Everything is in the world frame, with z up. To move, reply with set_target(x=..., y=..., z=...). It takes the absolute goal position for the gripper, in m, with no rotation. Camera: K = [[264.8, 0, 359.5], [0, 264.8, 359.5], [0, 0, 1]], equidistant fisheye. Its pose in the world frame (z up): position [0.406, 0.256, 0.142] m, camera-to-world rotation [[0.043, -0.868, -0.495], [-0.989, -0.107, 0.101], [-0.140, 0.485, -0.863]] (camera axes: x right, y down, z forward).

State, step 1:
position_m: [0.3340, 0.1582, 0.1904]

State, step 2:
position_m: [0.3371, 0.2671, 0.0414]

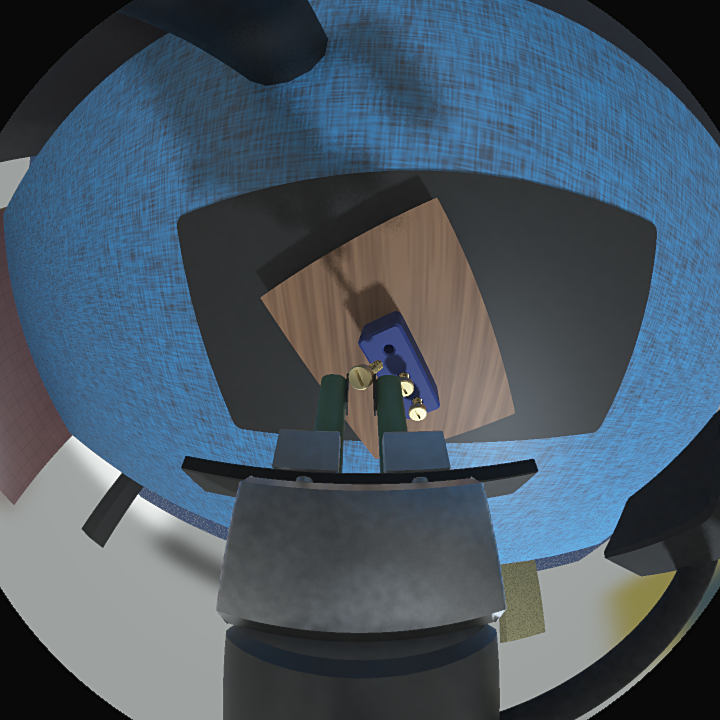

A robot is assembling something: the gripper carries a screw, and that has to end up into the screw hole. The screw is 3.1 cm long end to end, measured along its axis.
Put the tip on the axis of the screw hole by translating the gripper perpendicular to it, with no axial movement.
set_target(x=0.3414, y=0.2622, z=0.0414)
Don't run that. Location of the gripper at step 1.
[0.3340, 0.1582, 0.1904]
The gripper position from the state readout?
[0.3371, 0.2671, 0.0414]
